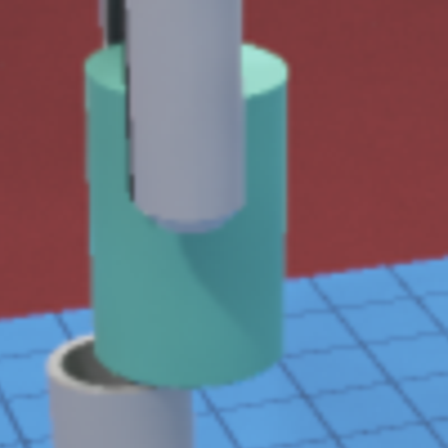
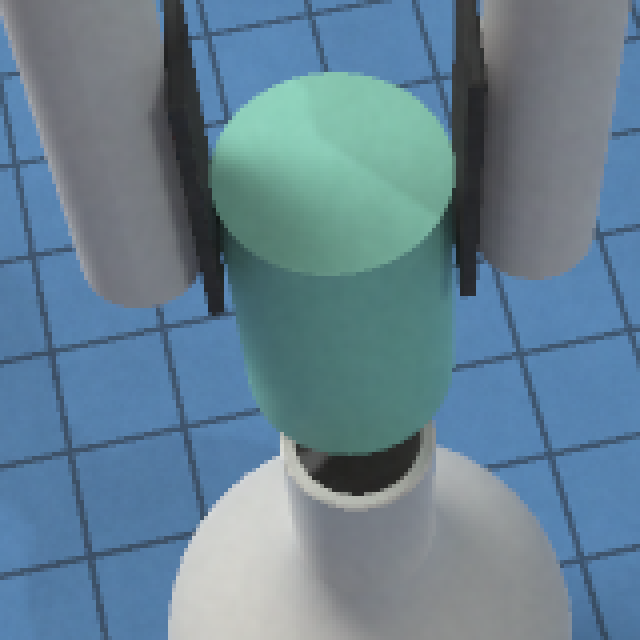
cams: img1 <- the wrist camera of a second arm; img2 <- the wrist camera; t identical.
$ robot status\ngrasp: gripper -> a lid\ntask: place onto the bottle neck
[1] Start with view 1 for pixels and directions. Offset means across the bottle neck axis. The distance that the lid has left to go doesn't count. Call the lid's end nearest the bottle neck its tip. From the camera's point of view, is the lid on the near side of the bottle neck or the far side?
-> The far side.
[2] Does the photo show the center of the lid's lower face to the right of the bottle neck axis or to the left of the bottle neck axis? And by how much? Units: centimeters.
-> Right, 0.65 cm
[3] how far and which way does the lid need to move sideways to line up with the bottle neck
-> 6.5 mm left
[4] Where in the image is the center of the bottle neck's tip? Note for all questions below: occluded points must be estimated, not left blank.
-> (118, 360)
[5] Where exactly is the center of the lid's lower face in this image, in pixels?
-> (189, 349)
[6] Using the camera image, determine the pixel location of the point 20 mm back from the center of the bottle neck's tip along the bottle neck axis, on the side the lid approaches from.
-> (105, 159)
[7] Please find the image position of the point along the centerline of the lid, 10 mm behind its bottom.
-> (188, 250)
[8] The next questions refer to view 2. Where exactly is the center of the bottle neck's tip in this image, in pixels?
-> (357, 436)
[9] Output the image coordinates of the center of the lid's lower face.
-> (350, 364)
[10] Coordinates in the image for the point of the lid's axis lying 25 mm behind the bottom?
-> (334, 191)
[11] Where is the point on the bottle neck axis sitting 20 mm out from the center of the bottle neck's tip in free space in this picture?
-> (350, 318)
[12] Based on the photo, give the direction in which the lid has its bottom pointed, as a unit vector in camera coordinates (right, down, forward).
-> [0.02, 0.41, 0.91]
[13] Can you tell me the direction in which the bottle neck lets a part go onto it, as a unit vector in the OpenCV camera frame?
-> [0.01, 0.37, 0.93]
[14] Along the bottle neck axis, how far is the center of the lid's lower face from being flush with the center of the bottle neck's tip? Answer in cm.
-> 0.05 cm
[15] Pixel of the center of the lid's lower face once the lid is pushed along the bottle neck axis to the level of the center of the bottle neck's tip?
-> (350, 367)
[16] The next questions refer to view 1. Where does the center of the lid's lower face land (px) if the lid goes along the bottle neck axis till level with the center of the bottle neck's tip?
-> (190, 354)
